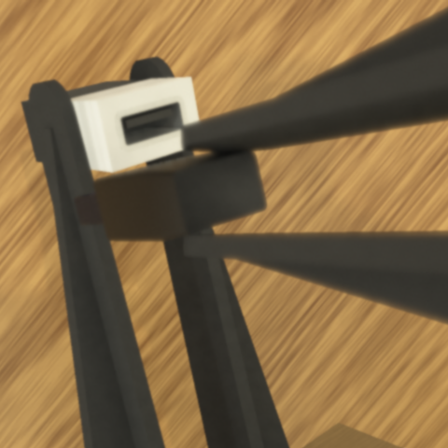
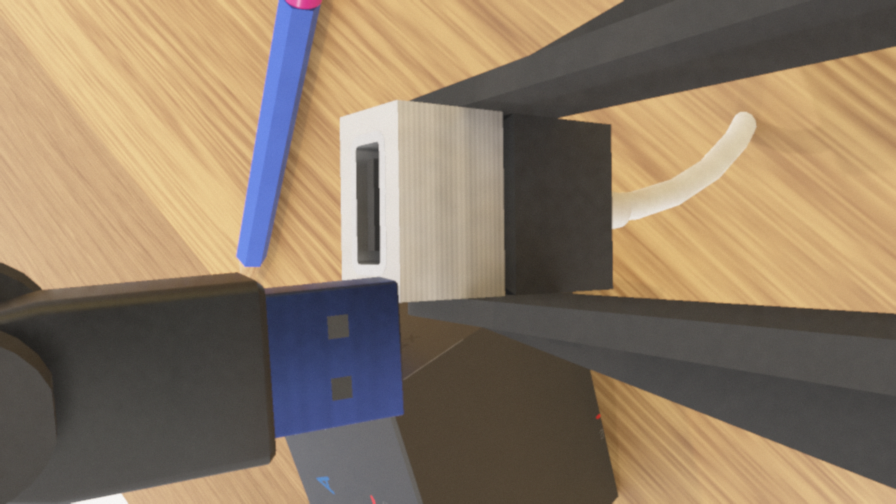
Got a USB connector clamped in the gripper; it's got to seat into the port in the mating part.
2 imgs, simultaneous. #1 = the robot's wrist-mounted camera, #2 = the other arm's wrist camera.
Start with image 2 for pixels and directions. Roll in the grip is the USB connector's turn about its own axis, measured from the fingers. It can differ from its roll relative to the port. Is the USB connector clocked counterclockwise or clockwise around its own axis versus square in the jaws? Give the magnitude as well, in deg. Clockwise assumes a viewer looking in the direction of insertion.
Counterclockwise, 14°
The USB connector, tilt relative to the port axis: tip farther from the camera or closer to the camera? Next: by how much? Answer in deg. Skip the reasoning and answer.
Closer, 10°
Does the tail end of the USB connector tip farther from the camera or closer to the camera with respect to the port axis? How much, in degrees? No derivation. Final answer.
Farther, 10°
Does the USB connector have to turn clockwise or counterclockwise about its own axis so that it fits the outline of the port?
Counterclockwise
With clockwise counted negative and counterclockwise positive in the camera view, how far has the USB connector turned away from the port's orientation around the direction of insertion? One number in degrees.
-3°
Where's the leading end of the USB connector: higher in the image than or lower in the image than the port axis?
Lower
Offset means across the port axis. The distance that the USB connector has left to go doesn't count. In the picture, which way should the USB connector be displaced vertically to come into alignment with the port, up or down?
Up
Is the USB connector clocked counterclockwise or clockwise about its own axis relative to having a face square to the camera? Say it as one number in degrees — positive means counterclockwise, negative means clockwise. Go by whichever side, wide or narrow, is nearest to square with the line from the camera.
-13
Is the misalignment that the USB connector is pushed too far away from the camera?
No
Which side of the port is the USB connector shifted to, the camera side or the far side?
The camera side, 9.5 mm.
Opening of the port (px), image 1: (153, 123)
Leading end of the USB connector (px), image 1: (110, 202)
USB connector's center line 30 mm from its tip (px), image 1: (206, 192)
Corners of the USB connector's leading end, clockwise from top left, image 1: (72, 197), (139, 180), (145, 206), (80, 225)
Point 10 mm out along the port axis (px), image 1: (187, 124)
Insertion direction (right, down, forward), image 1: [-0.63, -0.14, 0.77]
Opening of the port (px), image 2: (368, 204)
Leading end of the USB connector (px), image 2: (393, 344)
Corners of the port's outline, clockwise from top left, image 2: (355, 146), (379, 141), (381, 265), (357, 264)
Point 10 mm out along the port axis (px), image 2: (276, 202)
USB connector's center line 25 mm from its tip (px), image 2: (88, 387)
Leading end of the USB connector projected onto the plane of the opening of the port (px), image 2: (422, 341)
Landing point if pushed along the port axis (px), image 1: (100, 200)
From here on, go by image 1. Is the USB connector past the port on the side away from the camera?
No
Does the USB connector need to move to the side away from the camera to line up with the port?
Yes
